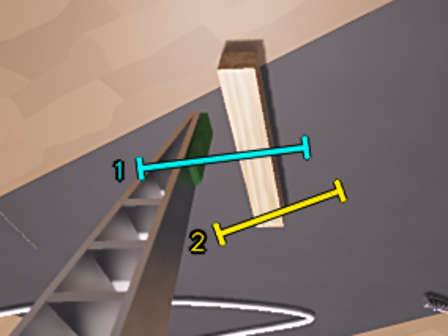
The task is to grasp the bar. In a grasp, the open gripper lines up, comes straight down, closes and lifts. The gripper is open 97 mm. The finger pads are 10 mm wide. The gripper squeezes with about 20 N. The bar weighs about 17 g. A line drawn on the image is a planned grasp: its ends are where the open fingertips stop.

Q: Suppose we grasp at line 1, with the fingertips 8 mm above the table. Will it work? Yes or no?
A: Yes
